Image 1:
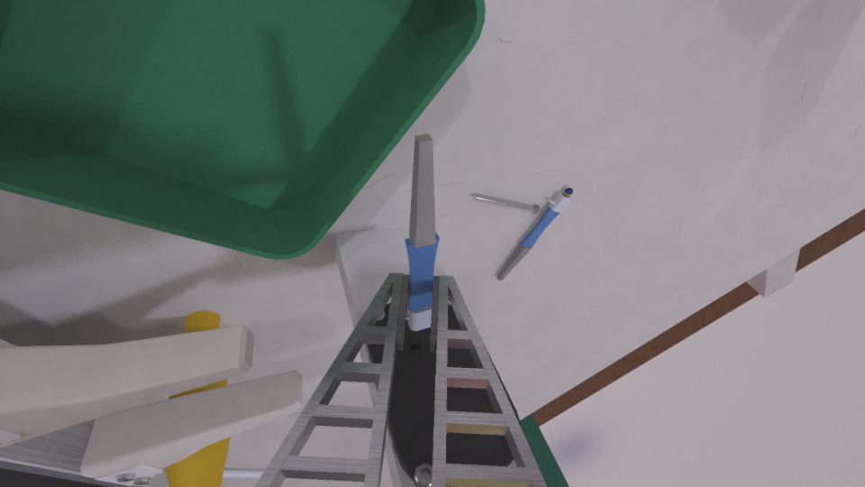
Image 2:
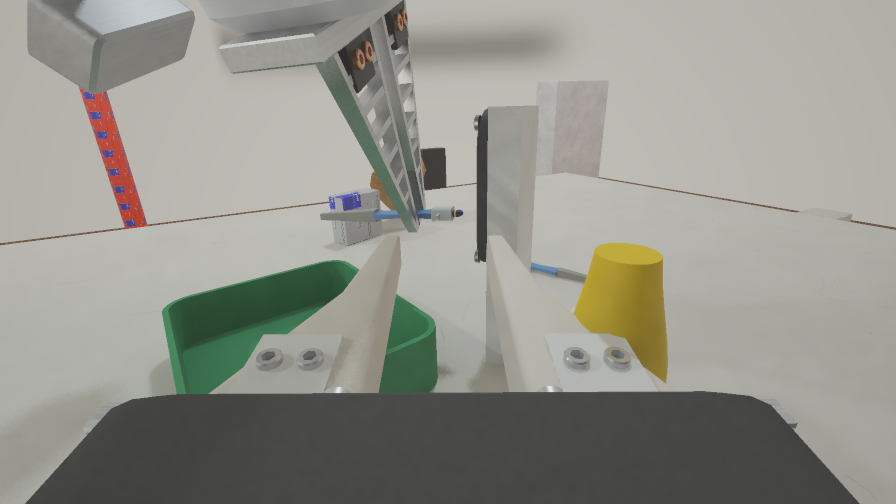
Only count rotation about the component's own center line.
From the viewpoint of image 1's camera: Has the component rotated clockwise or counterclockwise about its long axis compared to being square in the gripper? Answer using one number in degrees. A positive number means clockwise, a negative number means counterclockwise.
-22
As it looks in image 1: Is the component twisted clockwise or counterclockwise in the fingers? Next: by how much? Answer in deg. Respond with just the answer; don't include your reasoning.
Counterclockwise, 22°
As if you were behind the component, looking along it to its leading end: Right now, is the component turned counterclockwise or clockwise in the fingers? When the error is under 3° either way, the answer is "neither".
Counterclockwise
